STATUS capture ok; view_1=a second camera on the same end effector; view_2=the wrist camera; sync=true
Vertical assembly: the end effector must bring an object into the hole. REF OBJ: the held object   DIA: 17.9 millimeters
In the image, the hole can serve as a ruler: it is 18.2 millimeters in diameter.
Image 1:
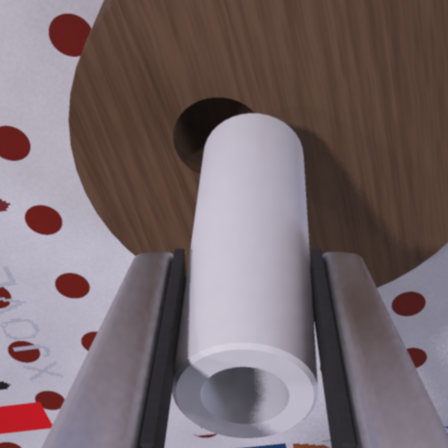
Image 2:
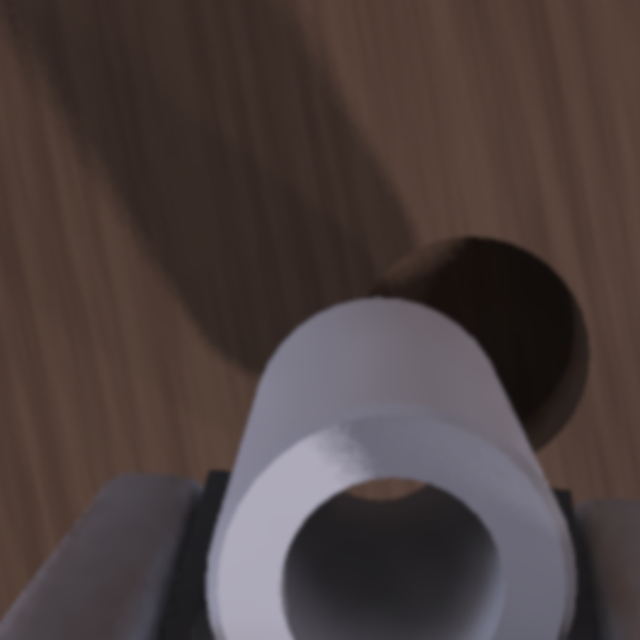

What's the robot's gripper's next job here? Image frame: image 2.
Move the object 6.9 mm right and 3.2 mm up in the image. Then slide it straight in.
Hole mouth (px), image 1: (219, 139)
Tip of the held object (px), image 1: (253, 157)
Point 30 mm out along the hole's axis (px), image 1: (213, 232)
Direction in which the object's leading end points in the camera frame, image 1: [0.03, -0.64, 0.77]
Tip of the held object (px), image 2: (380, 424)
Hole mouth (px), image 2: (471, 355)
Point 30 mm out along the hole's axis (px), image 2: (483, 415)
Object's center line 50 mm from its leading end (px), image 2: (391, 570)
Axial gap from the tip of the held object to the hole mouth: 12.9 mm
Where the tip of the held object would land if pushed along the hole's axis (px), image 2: (382, 397)
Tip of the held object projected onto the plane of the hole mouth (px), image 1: (253, 122)
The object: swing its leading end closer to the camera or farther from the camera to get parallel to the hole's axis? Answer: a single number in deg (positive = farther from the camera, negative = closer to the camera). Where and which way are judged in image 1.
1
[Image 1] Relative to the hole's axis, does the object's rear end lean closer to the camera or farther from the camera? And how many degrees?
Farther, 1 degree
